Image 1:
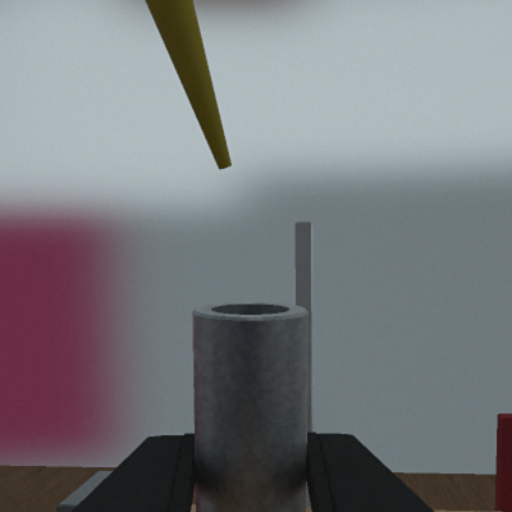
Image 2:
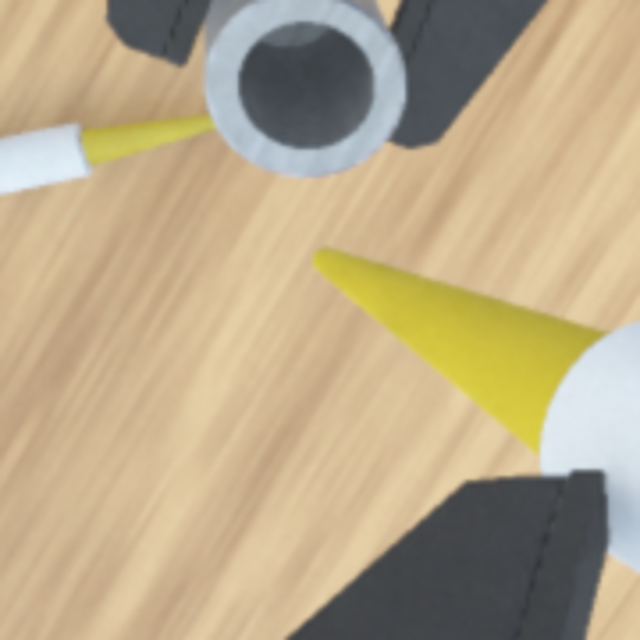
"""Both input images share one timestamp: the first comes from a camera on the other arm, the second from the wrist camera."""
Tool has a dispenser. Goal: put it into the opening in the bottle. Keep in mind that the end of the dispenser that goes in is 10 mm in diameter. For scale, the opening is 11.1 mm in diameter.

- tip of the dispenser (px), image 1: (225, 167)
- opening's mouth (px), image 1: (250, 309)
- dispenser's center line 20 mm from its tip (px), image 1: (177, 24)
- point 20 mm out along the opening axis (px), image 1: (250, 161)
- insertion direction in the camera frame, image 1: [0.00, 0.98, 0.19]
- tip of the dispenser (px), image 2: (324, 259)
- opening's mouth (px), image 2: (307, 86)
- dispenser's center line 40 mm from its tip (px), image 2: (595, 405)
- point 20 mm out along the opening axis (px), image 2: (320, 143)
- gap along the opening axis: 20 mm
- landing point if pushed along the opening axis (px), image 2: (311, 192)
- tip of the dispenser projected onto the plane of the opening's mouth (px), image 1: (226, 301)

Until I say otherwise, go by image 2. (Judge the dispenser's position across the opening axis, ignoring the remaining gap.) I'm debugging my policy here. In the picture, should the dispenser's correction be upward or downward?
Upward

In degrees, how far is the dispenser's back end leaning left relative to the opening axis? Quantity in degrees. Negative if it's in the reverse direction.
-21

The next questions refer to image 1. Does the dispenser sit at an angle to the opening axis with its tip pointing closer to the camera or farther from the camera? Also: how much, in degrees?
farther, 10°
